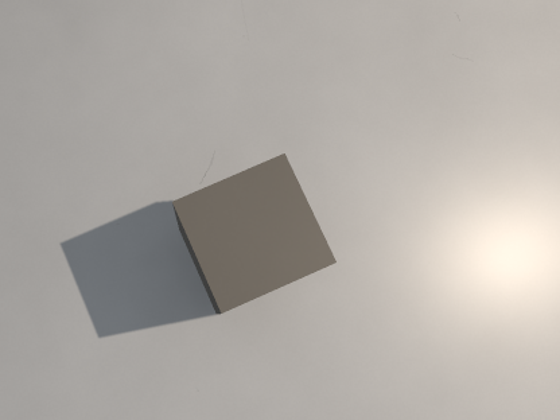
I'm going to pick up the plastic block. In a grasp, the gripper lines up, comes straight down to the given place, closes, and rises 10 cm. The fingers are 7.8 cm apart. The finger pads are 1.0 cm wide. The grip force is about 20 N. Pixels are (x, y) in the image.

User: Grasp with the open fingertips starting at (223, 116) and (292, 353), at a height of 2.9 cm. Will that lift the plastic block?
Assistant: Yes
